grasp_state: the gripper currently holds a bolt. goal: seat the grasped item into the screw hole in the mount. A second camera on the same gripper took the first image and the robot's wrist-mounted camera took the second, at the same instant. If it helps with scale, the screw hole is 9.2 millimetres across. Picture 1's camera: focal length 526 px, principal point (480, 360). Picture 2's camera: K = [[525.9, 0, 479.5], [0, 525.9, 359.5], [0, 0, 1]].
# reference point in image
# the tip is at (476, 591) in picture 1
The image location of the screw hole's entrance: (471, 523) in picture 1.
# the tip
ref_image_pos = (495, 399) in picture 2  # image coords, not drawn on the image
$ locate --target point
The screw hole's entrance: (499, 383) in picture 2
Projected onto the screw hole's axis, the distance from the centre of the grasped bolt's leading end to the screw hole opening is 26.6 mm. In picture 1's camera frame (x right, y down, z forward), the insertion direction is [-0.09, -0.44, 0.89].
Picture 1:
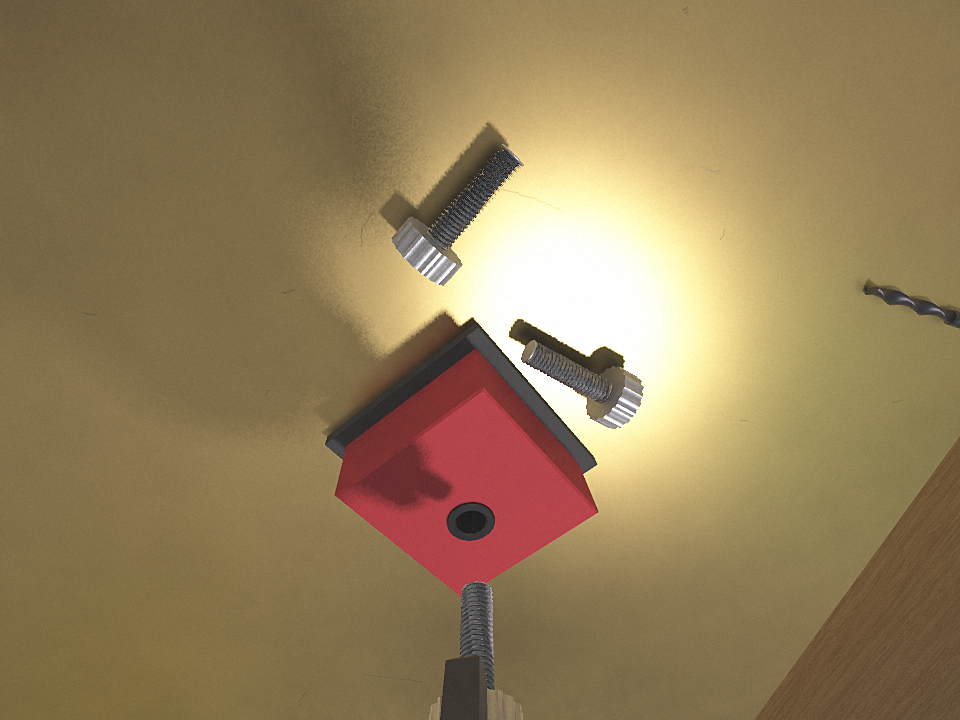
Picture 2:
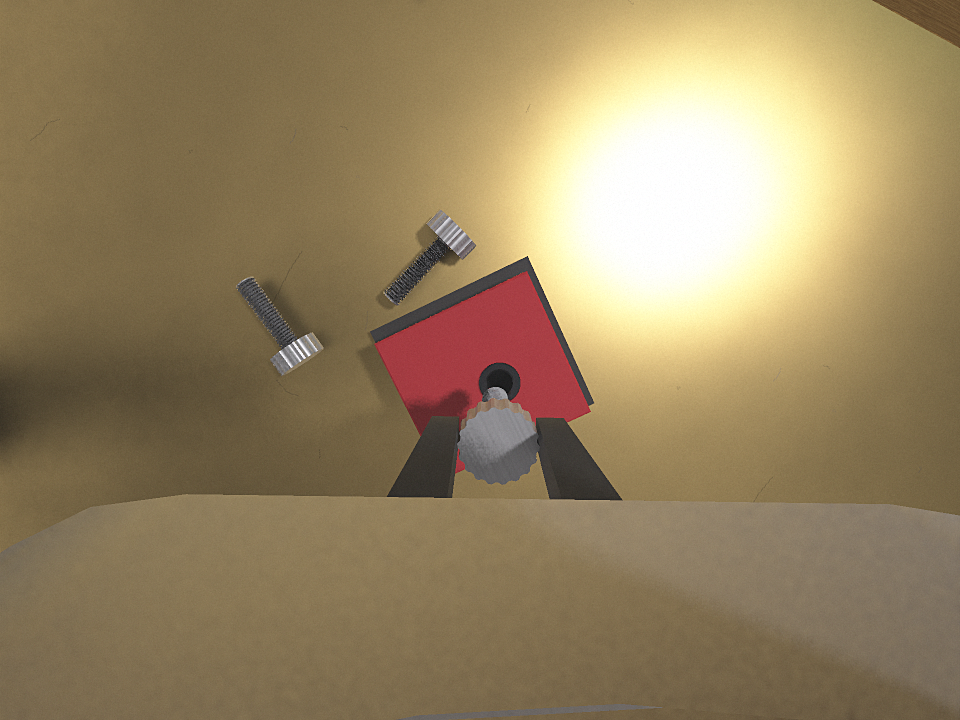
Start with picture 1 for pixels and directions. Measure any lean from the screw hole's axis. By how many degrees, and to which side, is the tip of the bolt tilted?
5° to the right
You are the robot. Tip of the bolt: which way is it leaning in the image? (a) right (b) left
a
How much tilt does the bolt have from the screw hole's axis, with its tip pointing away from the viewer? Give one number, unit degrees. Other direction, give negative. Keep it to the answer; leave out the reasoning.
-1
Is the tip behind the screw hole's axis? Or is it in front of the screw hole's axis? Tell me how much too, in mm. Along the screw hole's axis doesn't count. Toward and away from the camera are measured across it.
2 mm in front
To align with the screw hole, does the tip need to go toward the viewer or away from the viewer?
Away
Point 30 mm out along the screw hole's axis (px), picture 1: (479, 608)
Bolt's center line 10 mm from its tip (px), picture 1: (476, 626)
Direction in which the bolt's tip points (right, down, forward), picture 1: [0.00, -0.45, 0.89]
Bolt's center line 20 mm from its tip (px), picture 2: (496, 421)
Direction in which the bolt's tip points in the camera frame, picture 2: [0.01, -0.22, 0.98]
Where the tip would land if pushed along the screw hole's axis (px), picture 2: (493, 383)
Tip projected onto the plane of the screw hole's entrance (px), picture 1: (469, 517)
